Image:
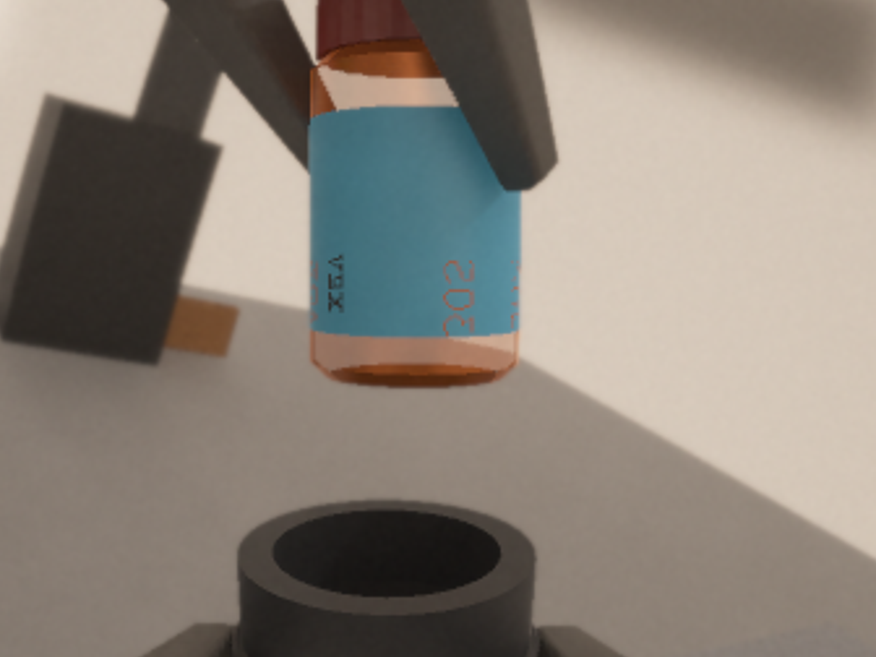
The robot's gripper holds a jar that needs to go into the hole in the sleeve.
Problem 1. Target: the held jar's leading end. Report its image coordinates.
x=414, y=374
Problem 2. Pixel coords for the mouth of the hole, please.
x=386, y=548
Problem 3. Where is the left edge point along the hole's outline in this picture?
x=273, y=546
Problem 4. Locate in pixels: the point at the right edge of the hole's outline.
x=500, y=548
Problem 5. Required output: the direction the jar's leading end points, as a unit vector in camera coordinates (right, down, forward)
[0.00, 1.00, 0.09]
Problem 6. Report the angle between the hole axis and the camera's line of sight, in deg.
67°
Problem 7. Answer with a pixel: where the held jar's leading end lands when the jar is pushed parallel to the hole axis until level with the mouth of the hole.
x=411, y=554
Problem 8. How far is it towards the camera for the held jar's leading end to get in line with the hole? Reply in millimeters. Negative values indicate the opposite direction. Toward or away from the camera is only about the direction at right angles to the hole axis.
-2.2
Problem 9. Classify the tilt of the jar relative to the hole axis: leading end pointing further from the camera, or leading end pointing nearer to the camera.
Nearer
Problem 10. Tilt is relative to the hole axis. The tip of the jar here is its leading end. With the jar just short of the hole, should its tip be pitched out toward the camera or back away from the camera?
Back away from the camera
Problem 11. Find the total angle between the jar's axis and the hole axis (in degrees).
3°
